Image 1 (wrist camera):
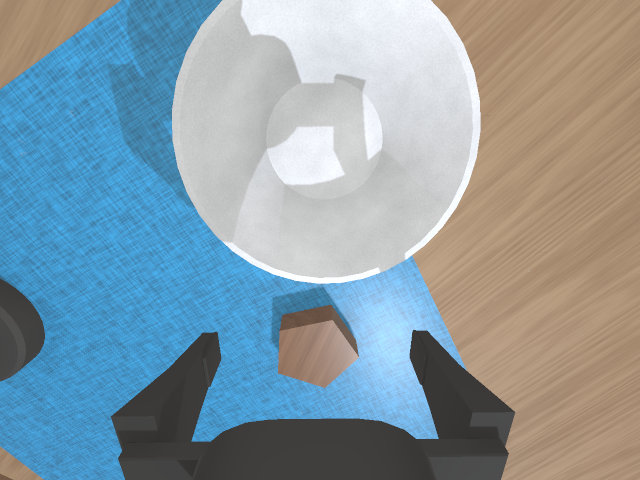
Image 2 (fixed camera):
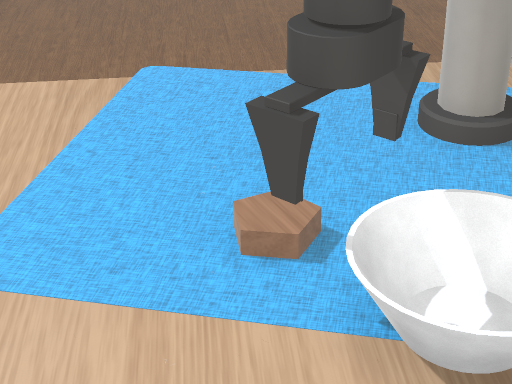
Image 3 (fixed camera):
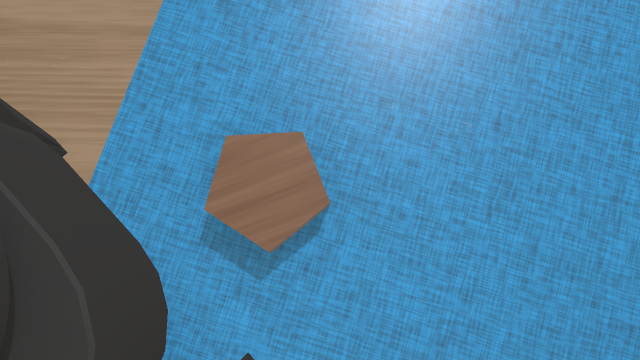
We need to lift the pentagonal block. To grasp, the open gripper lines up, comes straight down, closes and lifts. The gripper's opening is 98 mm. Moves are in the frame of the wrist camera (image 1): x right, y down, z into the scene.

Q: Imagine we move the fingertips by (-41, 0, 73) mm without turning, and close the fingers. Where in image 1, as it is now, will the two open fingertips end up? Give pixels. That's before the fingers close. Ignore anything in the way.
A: (196, 311) and (327, 310)

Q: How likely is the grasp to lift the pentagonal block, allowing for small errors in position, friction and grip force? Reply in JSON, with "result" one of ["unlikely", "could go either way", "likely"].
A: {"result": "unlikely"}
